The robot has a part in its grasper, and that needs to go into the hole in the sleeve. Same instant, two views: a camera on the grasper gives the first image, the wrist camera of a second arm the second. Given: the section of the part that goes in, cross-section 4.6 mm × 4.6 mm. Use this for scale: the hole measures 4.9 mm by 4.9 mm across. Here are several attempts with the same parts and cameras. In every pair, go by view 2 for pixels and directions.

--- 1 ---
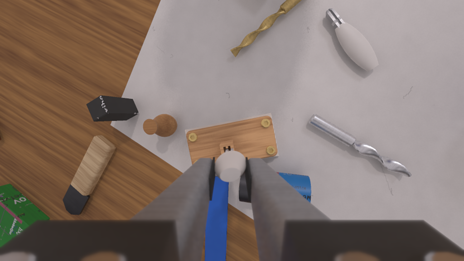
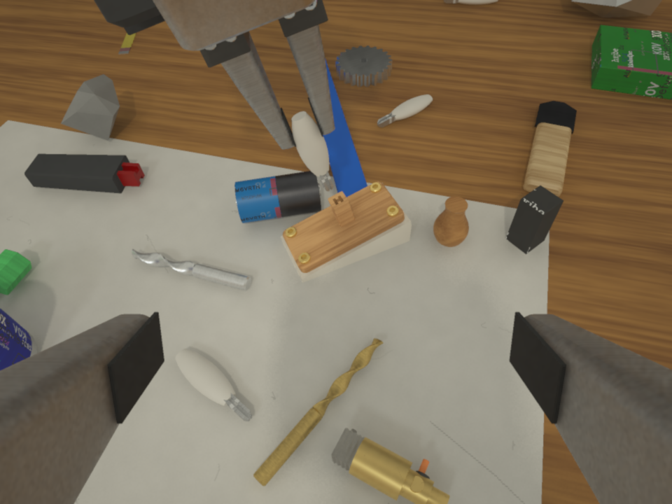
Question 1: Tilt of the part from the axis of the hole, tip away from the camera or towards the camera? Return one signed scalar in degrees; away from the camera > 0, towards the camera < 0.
0
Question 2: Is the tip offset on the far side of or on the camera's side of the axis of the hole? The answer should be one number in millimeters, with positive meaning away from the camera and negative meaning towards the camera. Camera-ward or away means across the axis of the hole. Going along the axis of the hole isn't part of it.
-0.3

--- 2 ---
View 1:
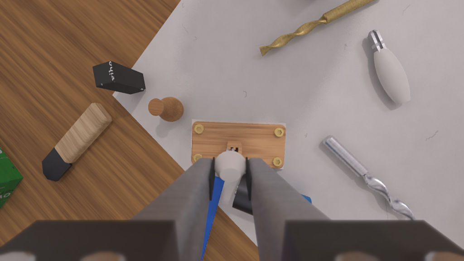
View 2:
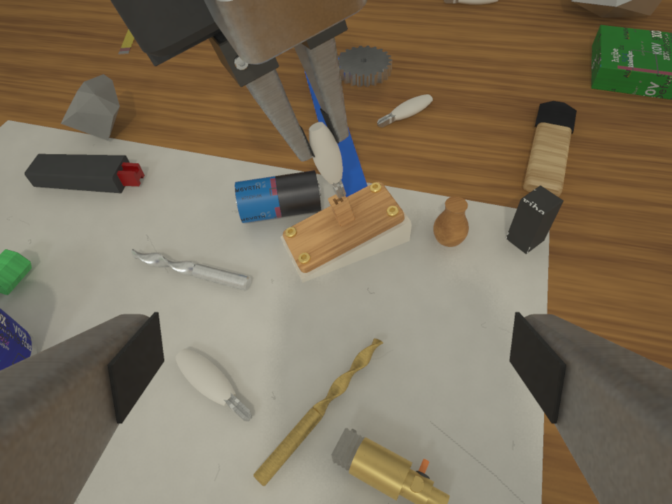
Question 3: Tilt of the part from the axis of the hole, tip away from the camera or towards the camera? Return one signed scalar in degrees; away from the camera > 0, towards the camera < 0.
0
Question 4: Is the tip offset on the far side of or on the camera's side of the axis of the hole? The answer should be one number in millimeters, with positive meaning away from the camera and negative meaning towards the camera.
0.5

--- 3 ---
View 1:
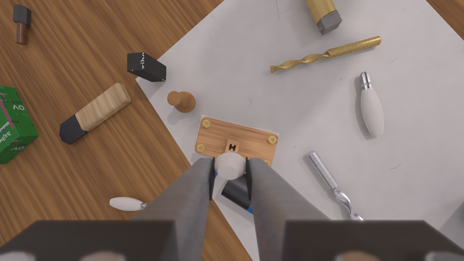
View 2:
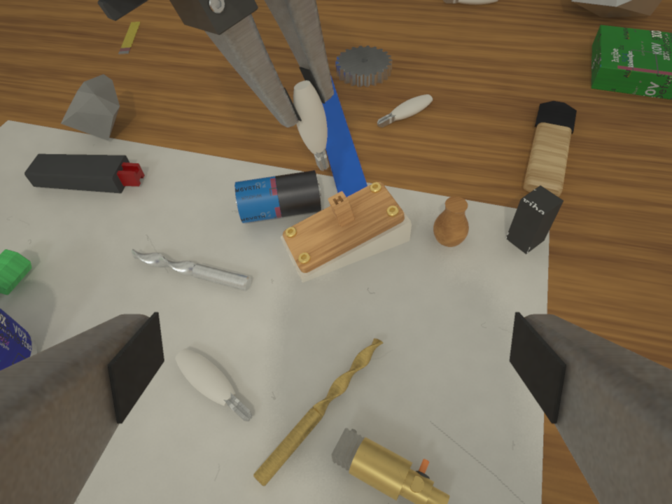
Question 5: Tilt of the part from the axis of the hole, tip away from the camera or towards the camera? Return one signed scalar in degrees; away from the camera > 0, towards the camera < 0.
2
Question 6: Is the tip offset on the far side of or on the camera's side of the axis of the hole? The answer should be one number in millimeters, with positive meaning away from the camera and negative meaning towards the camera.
0.9

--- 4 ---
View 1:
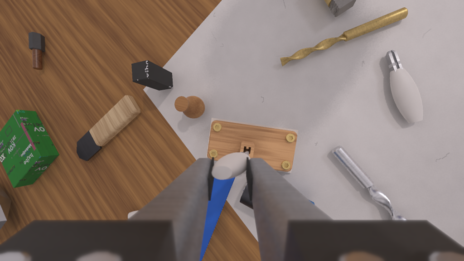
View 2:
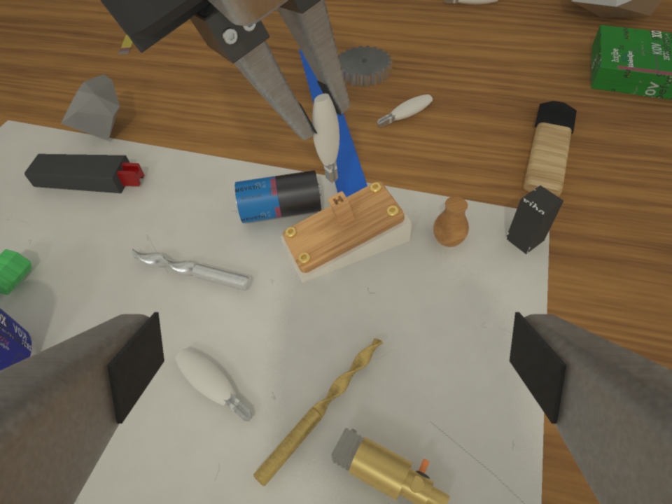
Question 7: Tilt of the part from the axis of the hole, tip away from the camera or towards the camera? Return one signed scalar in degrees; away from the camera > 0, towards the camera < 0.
-1
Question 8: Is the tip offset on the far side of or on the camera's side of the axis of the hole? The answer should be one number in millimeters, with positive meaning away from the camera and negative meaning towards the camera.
1.3
